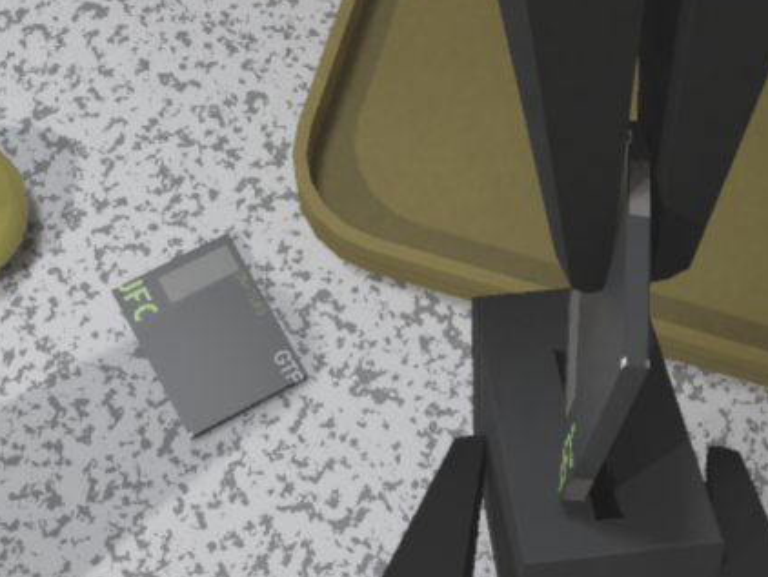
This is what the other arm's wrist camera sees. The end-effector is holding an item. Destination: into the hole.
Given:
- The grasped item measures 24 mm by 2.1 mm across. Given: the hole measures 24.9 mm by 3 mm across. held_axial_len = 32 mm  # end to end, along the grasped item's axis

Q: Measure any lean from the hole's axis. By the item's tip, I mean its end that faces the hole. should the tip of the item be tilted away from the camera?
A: no
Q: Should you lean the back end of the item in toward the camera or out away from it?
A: away
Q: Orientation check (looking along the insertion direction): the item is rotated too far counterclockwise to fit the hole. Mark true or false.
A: False
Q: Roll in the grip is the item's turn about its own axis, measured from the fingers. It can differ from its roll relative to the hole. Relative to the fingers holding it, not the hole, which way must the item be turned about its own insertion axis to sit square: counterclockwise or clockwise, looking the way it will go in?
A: Counterclockwise
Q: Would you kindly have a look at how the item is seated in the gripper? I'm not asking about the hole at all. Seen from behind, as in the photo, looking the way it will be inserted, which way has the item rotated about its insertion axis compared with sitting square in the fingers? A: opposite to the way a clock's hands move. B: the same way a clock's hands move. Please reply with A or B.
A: B
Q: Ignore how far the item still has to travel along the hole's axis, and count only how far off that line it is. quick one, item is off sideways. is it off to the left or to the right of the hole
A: to the left
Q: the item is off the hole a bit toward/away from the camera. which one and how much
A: toward, 1.0 mm
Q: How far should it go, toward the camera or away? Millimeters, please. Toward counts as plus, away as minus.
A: -1.0 mm
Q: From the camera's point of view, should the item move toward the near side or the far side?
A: Toward the far side.
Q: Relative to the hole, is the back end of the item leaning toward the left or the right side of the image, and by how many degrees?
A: Toward the right side, 8 degrees
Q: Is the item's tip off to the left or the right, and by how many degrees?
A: The left, 8°
